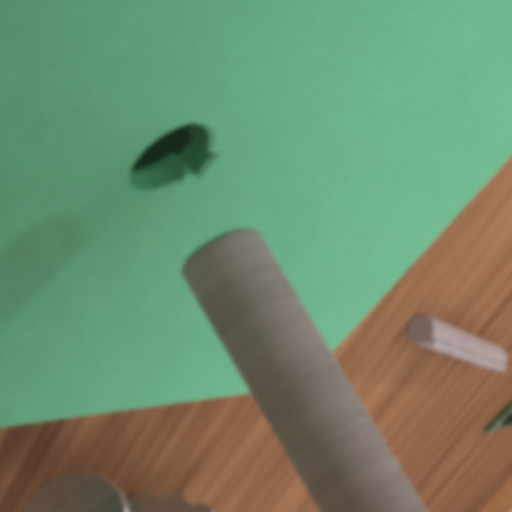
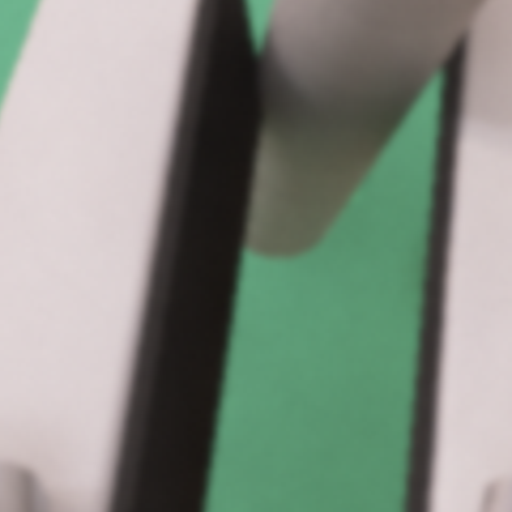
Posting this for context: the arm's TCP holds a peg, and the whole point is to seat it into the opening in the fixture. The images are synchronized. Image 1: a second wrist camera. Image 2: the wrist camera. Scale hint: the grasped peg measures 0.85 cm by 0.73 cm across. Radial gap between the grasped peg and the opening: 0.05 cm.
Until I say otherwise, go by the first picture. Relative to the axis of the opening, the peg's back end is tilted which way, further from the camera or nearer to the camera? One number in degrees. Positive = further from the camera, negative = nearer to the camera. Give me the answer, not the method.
6

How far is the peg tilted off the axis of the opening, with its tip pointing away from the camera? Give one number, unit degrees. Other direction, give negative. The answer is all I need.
-6

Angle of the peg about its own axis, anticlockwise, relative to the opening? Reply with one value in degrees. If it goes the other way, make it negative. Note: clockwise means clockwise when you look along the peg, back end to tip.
4

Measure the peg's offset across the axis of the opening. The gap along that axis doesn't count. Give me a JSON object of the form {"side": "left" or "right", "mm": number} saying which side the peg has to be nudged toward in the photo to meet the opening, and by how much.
{"side": "right", "mm": 2.0}

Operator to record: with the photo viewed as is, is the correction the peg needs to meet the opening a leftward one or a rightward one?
Rightward

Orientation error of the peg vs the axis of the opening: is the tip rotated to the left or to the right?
right

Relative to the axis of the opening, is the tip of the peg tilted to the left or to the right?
right

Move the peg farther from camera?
Yes

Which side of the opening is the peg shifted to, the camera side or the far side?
The camera side, 4.4 mm.

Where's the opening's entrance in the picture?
(172, 160)

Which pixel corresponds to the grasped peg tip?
(218, 249)

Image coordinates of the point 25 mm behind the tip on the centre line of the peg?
(369, 505)

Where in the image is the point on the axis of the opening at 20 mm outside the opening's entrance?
(310, 318)

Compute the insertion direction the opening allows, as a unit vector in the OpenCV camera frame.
[-0.67, -0.70, 0.25]

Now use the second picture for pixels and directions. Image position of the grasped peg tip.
(278, 203)

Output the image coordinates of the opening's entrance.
(308, 157)

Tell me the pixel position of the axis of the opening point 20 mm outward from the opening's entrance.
(268, 106)

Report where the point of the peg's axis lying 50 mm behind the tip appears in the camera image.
(356, 33)

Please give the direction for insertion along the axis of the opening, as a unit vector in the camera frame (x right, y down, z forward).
[-0.03, 0.15, 0.99]

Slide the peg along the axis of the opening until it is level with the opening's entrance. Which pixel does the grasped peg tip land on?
(301, 226)

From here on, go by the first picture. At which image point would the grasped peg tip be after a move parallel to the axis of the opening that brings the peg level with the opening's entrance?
(137, 155)
